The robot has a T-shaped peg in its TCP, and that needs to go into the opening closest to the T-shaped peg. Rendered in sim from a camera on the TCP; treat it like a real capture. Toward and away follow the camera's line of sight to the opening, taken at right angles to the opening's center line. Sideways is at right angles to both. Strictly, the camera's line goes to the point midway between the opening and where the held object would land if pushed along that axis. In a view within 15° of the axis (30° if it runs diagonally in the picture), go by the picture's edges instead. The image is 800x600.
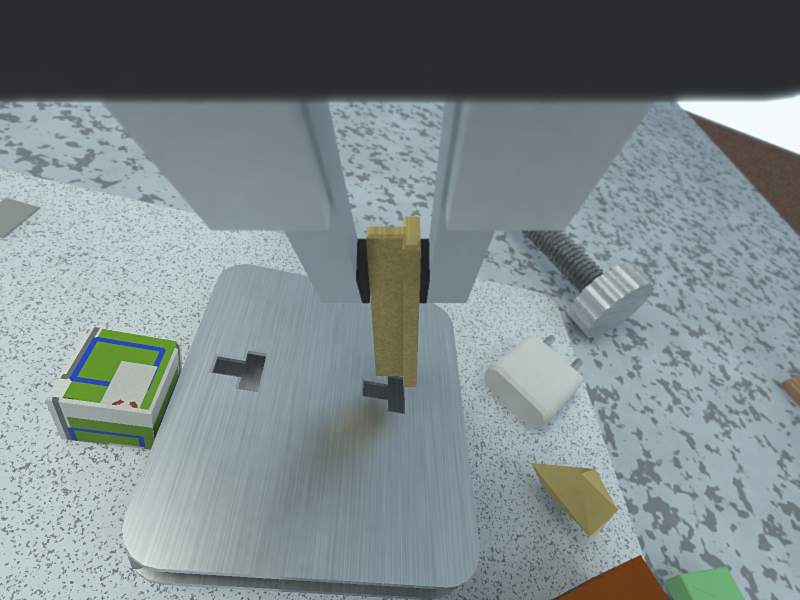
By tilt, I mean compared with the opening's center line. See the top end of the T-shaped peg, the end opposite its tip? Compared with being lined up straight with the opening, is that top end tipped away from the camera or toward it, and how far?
Toward the camera, 6 degrees.

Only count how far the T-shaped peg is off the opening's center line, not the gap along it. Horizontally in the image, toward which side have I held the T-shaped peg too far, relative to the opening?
The right.

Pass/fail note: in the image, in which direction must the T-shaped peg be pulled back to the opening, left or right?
Left

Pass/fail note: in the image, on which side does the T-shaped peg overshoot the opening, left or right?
Right

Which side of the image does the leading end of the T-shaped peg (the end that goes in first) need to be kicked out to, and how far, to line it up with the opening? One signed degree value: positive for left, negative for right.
16°

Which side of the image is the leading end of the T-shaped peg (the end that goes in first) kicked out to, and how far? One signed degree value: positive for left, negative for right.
-16°
